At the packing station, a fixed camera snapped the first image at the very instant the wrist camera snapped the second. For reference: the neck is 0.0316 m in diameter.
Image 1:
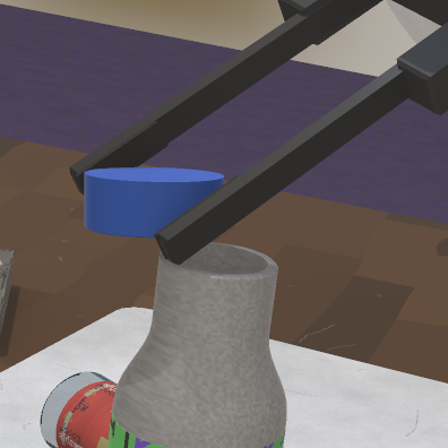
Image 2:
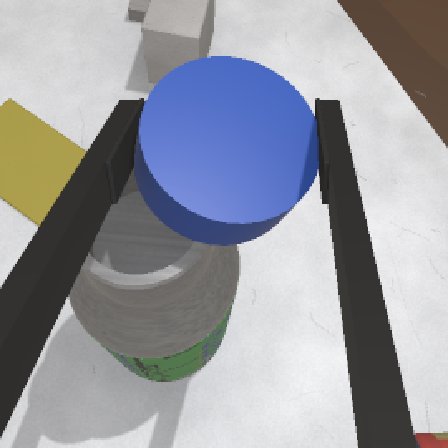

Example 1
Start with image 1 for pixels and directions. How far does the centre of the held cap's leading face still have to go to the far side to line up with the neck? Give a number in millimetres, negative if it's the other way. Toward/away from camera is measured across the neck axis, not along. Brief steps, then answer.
Image 1: lower end at [154, 228], neck at [219, 258]
Image 2: lower end at [219, 163], neck at [141, 213]
Let g be the gap along the axis, d the offset away from image 1's camera, and s the offset to the right in image 1
s ≈ -17.9 mm
In image 1 it looks 6.0 mm out along the axis: 0.96 g + 0.29 d + 0.01 s = 6.0
In image 2 it looks 5.7 mm out along the axis: 0.35 g - 0.79 d - 0.51 s = 5.7
Solving: g = 4.5 mm, d = 6.3 mm
So: -6.3
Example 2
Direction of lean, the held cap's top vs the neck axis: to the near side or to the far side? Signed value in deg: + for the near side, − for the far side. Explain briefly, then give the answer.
If it were straight, the held cap would be seen about 74° from end-on
It's seen about 82° from end-on
Its top leans 82 - 74 = 8° to the far side, so its lower end points to the near side
So: -8
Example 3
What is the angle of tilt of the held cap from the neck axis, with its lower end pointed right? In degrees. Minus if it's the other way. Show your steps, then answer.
Lower end at [154, 228]
10 mm back along its center line: [155, 191]
If it were straight, that would be at [158, 192]
The difference has a component of 3.9 px left
At about 3.84 px/mm, that's 3.9 / 3.84 = 1.0 mm
Its top leans asin(1.0 / 10) = 6° that way, so its lower end points right
So: 6
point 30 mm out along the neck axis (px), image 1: [232, 151]
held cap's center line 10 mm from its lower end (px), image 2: [229, 143]
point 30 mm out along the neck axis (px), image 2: [125, 152]
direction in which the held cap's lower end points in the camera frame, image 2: [-0.30, 0.47, 0.83]
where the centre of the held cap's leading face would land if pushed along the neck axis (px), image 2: [218, 171]
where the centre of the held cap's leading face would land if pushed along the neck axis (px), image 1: [153, 244]
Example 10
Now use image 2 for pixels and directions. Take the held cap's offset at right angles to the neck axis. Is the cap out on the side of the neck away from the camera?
Yes
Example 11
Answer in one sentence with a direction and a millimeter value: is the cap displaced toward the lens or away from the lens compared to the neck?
It is displaced 8.0 mm away from the lens.
